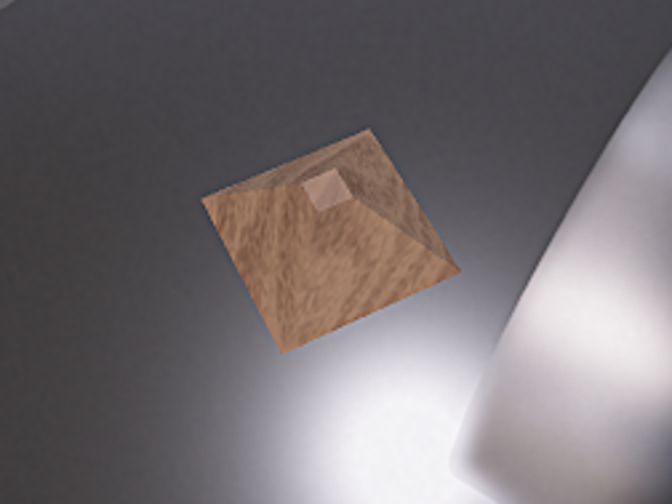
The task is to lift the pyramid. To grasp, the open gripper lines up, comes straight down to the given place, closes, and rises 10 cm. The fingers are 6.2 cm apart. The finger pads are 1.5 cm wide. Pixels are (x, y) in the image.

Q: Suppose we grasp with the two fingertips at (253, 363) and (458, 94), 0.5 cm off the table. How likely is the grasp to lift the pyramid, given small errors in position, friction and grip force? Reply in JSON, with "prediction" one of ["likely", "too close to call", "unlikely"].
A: {"prediction": "unlikely"}
